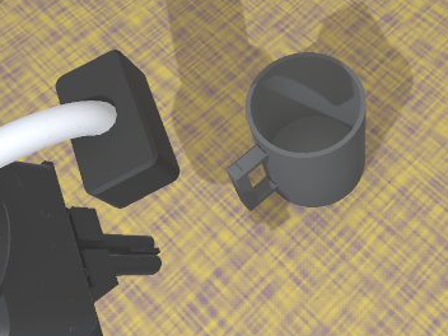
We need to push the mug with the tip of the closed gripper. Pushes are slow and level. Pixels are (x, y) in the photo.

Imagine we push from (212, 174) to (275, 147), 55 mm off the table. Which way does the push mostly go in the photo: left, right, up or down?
right

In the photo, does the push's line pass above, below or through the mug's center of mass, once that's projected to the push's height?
Through it

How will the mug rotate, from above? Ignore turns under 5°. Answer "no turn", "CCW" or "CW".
no turn
